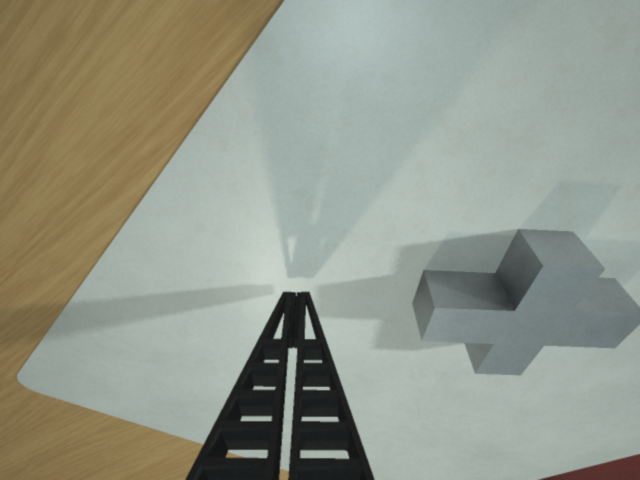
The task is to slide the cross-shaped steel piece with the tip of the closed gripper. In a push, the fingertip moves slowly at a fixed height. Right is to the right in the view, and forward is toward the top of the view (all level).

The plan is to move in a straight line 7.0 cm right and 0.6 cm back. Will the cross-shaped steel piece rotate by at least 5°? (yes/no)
no
